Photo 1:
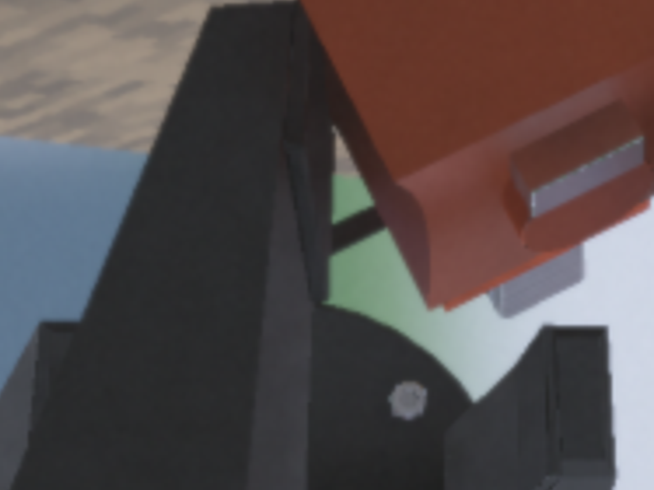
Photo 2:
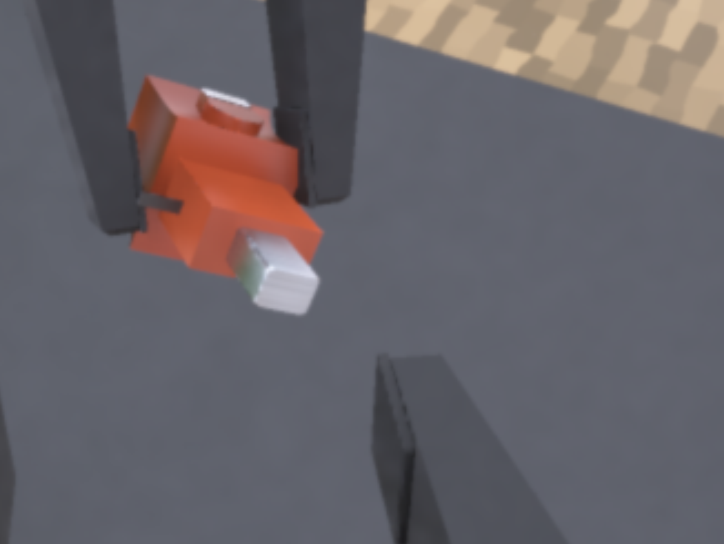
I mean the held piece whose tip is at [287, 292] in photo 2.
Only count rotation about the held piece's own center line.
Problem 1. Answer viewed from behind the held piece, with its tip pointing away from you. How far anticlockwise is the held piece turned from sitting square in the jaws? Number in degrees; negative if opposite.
23

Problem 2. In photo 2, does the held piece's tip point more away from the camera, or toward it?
Toward

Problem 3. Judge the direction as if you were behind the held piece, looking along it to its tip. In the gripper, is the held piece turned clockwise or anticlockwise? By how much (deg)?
Anticlockwise, 23 degrees

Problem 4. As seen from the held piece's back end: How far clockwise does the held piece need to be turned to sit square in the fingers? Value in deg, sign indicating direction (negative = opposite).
23
